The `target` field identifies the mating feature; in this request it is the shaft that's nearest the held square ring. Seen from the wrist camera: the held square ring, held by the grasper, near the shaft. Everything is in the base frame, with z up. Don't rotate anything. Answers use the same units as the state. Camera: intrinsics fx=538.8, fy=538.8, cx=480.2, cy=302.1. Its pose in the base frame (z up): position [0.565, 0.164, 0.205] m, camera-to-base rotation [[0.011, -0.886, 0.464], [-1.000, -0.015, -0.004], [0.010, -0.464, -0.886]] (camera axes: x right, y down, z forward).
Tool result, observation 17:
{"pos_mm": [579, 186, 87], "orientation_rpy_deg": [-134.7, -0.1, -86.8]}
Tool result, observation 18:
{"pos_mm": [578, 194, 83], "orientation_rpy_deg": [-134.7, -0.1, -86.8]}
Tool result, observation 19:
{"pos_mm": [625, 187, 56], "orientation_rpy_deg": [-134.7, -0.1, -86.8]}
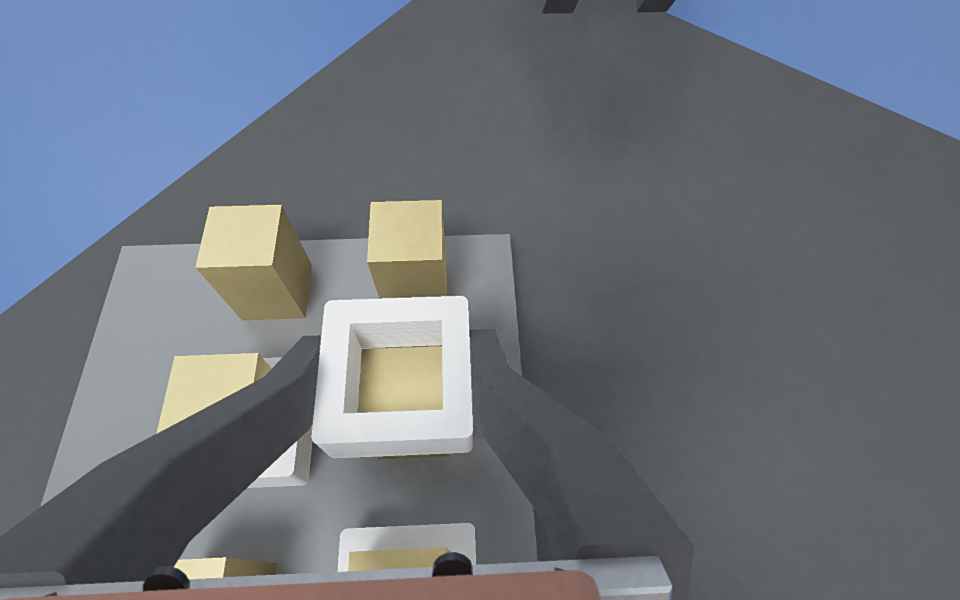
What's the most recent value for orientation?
[-134.7, -0.1, -86.8]
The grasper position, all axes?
[625, 187, 56]
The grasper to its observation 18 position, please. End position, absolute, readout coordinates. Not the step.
[578, 194, 83]
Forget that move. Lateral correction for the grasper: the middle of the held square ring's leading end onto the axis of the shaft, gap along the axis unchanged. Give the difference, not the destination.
[0, 0, 0]
